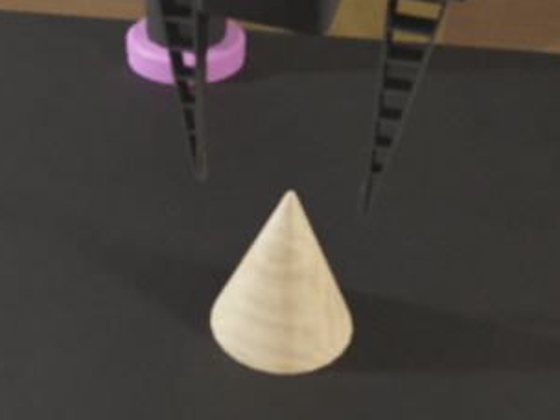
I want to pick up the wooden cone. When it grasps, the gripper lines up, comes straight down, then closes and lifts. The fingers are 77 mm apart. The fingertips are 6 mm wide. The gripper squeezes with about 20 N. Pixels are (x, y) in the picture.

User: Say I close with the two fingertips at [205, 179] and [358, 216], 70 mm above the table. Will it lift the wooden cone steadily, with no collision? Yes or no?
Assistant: No
